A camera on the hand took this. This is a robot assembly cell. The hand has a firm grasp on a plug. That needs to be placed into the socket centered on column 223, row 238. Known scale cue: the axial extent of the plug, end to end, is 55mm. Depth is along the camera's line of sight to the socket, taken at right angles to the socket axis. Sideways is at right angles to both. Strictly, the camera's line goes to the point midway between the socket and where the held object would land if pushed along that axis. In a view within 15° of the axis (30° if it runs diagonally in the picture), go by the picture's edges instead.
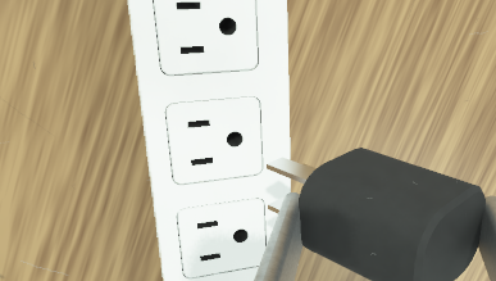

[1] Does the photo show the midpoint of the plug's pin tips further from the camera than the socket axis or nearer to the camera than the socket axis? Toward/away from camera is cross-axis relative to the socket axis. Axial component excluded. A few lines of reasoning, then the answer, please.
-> Leading end at [286, 177], socket at [223, 238]
Gap along the axis ≈ 27.1 mm
Pushed straight in, it lands at [264, 146]
Its miss has a component of 63.6 px nearer to the camera
Scale that way ≈ 2.64 px/mm
Offset = 63.6 / 2.64 = 24.1 mm
Answer: nearer
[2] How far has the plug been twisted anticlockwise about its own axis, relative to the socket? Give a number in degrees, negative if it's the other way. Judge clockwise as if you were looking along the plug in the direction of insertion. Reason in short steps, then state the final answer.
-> Across its leading end, its midline runs from [286, 154] to [287, 198]
Matched to the socket, that would run from [286, 154] to [286, 198]
So it's rolled about 1° anticlockwise
Answer: 1
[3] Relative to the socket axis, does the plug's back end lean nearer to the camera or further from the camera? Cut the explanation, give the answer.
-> further
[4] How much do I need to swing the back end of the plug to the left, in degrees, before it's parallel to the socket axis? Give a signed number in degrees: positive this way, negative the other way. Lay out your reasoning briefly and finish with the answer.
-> Leading end at [286, 177]
50 mm back along its center line: [437, 238]
If it were straight, that would be at [350, 264]
The difference has a component of 98.2 px to the right
At about 4.34 px/mm, that's 98.2 / 4.34 = 22.6 mm
Its back end leans asin(22.6 / 50) = 27° that way, so its leading end points to the left
Answer: 27
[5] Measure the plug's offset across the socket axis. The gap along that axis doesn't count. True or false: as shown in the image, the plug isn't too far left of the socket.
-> True
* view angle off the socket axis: 30°
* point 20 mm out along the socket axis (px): [235, 268]
